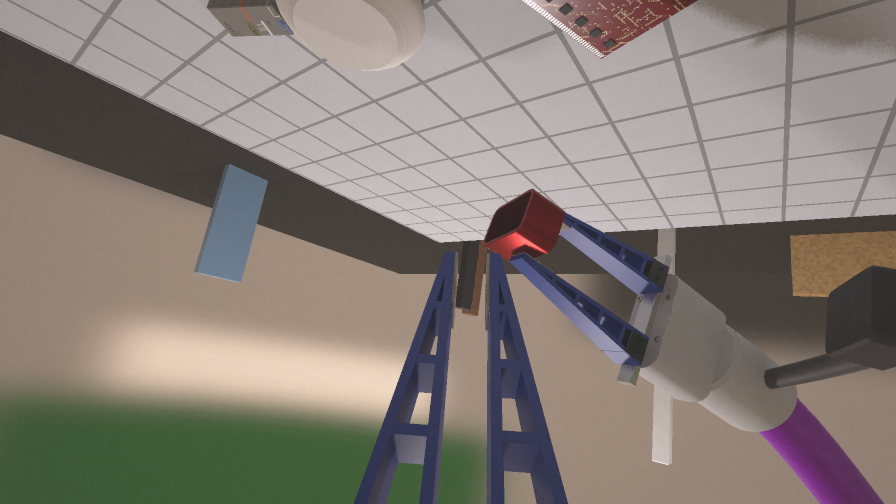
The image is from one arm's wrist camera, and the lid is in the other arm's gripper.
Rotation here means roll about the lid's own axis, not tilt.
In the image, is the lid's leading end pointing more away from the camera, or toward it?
Toward
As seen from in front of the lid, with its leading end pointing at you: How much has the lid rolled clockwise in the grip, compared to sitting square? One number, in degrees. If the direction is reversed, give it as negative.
-4.8
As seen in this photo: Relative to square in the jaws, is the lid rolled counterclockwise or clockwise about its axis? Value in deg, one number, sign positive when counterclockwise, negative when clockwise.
+4.8
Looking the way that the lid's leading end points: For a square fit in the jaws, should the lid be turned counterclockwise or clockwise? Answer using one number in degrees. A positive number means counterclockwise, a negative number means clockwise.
+4.8
